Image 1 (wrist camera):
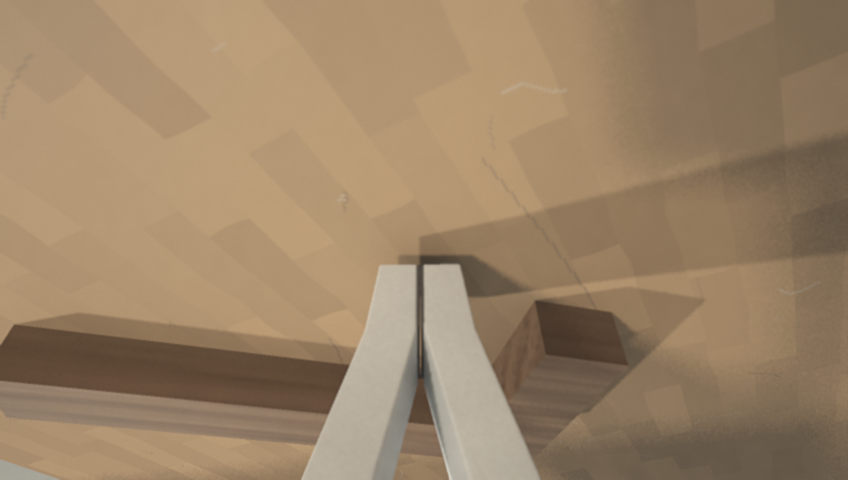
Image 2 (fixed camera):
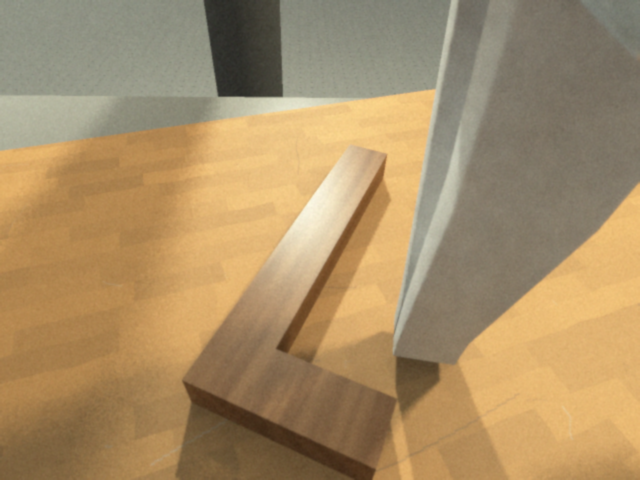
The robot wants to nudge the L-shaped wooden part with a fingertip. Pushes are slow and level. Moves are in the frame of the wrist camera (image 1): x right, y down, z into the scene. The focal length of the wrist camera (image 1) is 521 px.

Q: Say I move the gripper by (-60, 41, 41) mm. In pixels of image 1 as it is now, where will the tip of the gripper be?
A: (220, 416)

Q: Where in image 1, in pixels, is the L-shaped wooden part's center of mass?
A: (348, 396)

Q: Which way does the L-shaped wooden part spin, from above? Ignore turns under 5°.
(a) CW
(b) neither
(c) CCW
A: c
